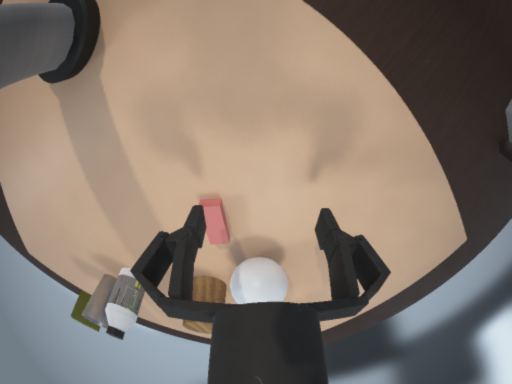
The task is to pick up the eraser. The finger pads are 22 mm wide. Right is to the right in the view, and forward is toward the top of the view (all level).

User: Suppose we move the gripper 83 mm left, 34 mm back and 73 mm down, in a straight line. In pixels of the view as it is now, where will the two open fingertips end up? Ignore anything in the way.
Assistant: (157, 196) and (228, 198)

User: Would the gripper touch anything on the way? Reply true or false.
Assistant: true

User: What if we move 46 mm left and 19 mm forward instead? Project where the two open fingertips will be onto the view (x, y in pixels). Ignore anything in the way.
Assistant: (148, 197) and (263, 201)

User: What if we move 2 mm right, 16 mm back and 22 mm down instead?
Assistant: (213, 213) and (310, 216)
